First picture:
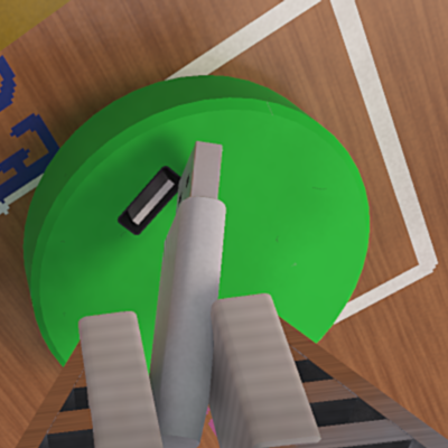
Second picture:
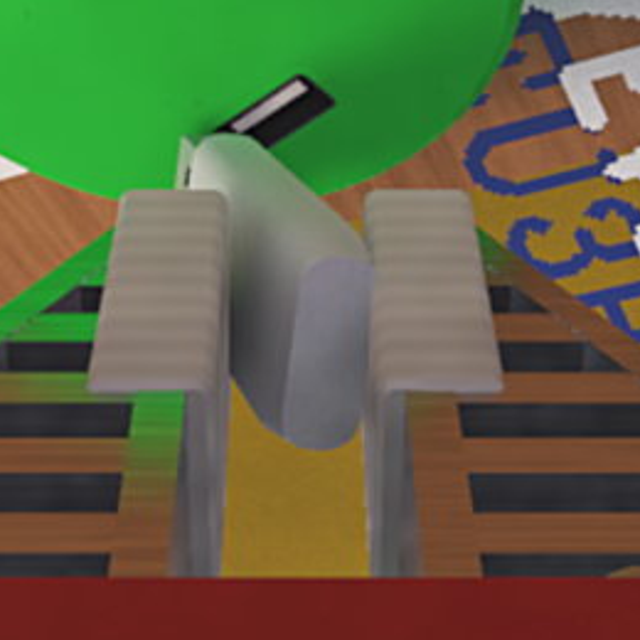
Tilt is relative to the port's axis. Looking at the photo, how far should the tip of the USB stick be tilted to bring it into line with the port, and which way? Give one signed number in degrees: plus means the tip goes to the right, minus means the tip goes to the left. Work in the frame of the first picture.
-13°

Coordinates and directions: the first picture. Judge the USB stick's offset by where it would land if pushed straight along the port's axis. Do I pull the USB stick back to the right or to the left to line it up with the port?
left

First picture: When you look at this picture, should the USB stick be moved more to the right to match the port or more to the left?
left

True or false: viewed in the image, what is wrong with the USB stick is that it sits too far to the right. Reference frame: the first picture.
True

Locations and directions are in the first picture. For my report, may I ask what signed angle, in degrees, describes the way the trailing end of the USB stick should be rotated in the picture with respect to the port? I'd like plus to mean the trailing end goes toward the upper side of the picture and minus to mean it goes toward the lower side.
+34°

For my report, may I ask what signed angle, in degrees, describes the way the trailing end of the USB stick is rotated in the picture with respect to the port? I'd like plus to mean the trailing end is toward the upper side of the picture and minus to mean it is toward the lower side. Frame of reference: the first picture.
-34°

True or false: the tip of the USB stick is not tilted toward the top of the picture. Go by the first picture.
False

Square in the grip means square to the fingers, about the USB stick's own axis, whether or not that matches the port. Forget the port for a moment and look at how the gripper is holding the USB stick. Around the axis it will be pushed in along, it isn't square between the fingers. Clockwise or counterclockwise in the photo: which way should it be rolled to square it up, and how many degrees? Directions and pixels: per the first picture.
counterclockwise, 8 degrees

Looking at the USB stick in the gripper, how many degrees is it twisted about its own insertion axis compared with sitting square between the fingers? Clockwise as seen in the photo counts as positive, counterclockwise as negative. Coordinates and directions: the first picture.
8°

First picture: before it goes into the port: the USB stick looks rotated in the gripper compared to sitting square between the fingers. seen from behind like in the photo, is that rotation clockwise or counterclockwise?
clockwise

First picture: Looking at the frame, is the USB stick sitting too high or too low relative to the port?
Too high

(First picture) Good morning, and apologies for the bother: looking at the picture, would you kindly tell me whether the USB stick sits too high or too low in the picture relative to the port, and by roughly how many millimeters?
Too high, by 8.2 mm

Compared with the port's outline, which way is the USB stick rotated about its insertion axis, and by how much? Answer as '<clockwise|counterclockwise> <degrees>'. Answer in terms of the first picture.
counterclockwise 35

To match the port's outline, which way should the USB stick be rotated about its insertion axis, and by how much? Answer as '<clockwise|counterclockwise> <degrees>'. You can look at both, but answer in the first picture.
clockwise 35

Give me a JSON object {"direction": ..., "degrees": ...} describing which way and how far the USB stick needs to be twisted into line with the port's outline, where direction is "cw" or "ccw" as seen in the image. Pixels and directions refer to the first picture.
{"direction": "cw", "degrees": 35}
